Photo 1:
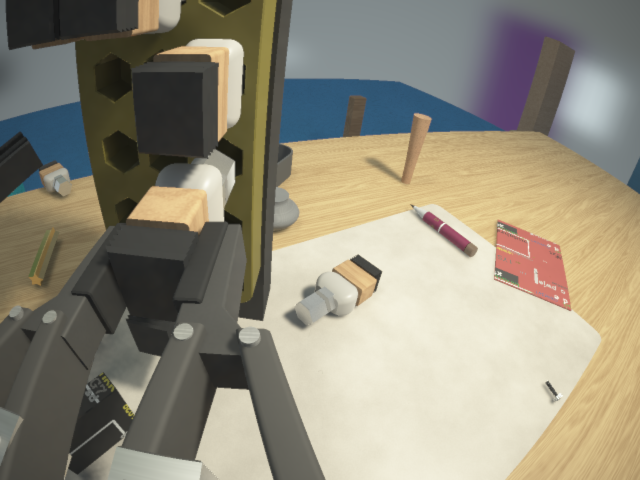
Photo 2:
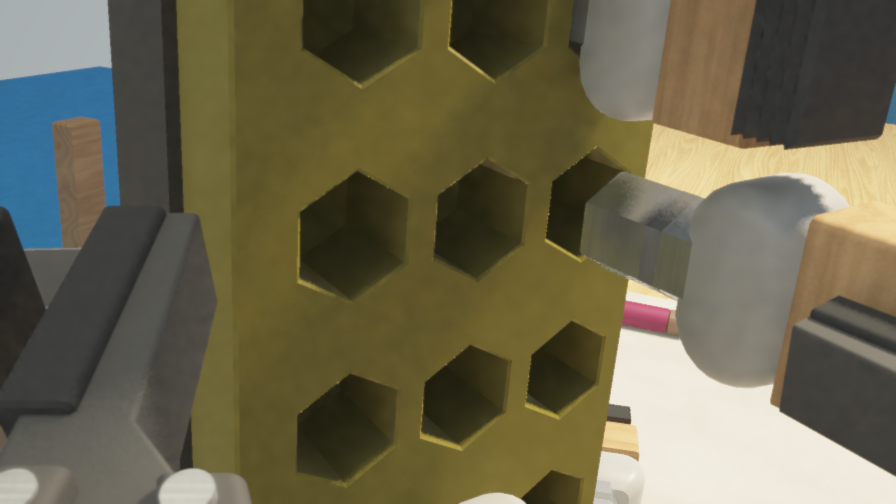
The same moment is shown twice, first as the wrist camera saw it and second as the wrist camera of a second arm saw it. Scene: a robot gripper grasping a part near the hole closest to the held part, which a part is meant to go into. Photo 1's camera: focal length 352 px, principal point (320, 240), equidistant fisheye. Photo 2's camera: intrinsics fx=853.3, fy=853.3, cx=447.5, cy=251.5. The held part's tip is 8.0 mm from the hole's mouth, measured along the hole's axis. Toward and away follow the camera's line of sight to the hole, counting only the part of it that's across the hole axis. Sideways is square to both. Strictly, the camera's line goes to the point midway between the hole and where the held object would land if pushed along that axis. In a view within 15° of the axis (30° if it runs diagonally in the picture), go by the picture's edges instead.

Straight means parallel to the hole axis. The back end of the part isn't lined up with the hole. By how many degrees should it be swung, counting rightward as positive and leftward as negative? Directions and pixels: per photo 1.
-2.7°
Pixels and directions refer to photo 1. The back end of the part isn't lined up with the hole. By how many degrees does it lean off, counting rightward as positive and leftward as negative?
+2.7°
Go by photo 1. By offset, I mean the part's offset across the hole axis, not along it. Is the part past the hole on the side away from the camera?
Yes
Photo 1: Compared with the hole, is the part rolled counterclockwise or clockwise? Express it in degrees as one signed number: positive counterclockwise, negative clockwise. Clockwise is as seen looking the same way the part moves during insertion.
0.8
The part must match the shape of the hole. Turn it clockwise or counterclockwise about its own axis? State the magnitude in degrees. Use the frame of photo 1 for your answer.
0.8 degrees clockwise
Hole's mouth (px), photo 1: (220, 160)
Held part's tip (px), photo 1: (215, 169)
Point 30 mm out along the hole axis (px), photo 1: (199, 189)
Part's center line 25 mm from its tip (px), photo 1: (200, 195)
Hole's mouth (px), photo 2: (589, 205)
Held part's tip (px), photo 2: (613, 220)
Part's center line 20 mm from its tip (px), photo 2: (687, 249)
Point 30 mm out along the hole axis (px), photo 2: (692, 249)
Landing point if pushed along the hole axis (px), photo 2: (588, 209)
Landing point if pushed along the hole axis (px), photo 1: (220, 162)
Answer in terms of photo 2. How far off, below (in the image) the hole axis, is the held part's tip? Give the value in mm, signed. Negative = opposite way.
1.0
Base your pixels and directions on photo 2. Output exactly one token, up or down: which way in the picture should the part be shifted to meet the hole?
up
